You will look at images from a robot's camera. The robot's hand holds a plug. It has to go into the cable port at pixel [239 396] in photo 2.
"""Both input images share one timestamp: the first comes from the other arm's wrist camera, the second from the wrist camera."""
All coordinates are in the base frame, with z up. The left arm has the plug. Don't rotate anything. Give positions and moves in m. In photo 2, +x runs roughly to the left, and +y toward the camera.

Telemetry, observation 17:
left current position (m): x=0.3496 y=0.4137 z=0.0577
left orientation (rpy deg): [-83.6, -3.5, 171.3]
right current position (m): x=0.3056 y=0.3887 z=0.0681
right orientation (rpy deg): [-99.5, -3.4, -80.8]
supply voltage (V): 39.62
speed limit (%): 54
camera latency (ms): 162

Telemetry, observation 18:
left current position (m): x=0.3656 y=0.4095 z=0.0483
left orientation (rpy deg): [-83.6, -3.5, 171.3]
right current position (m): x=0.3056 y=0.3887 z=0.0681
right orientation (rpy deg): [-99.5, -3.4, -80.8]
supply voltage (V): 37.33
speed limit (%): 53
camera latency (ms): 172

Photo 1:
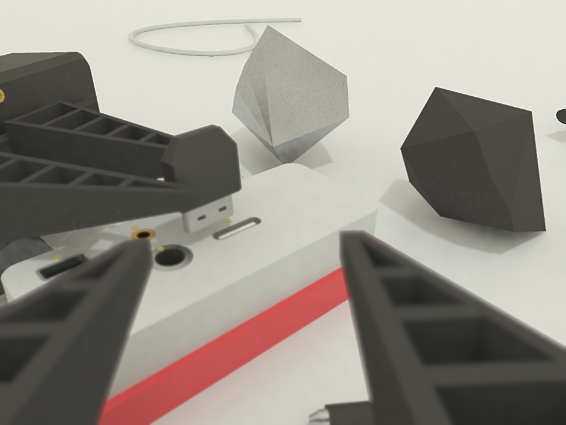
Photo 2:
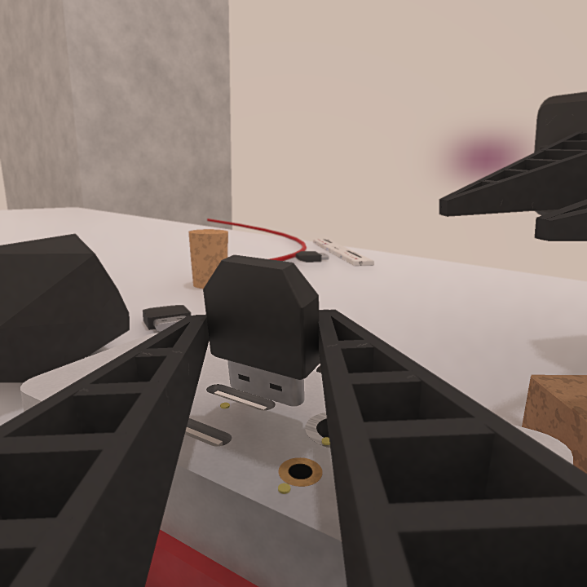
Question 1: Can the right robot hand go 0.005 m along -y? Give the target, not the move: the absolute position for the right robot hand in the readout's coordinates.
x=0.3056 y=0.3837 z=0.0681

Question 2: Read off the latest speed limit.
53%

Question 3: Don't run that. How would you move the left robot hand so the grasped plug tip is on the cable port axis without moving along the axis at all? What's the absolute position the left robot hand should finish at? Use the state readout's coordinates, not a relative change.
x=0.3707 y=0.4022 z=0.0483
